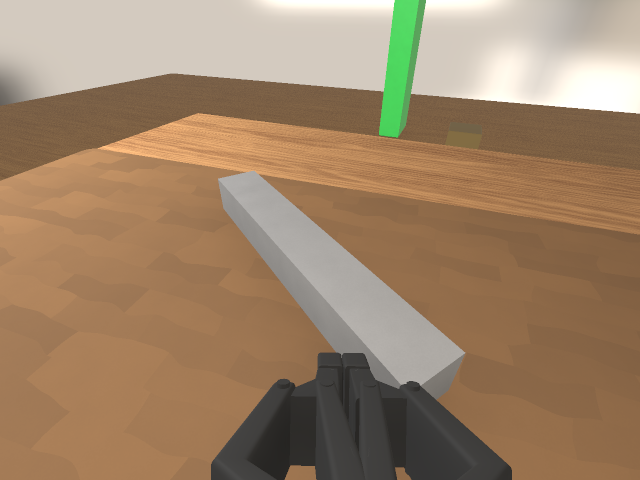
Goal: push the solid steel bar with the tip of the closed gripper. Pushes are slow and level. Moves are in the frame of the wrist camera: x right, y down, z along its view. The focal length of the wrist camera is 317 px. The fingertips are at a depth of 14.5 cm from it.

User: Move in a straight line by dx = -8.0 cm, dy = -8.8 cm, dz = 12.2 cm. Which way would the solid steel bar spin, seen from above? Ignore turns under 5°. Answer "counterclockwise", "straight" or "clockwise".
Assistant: straight

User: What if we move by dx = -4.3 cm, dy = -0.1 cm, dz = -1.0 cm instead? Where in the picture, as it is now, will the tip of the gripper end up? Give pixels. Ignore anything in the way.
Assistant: [241, 388]

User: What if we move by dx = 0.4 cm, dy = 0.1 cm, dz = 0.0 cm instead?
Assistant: [350, 382]

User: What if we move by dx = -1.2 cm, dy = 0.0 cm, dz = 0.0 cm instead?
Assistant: [315, 381]
